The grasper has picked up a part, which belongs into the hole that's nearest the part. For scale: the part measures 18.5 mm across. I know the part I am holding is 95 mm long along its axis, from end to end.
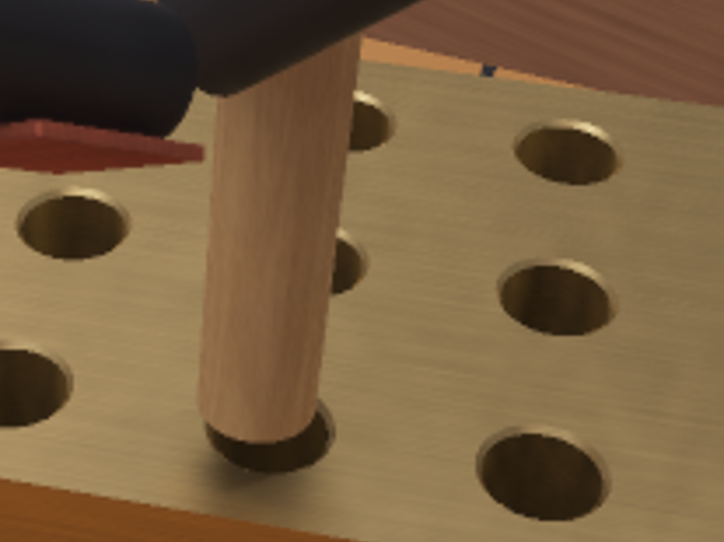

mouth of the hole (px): [270, 426]
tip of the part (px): [256, 401]
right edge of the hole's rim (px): [328, 431]
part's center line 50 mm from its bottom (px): [282, 132]
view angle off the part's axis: 48 degrees
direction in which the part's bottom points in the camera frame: [-0.01, 0.76, 0.65]
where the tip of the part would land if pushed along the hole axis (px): [253, 435]
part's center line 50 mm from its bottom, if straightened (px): [279, 140]
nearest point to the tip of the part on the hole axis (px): [273, 393]

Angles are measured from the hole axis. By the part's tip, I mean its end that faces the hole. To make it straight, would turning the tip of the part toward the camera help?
No

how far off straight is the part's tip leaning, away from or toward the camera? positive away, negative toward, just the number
-2°
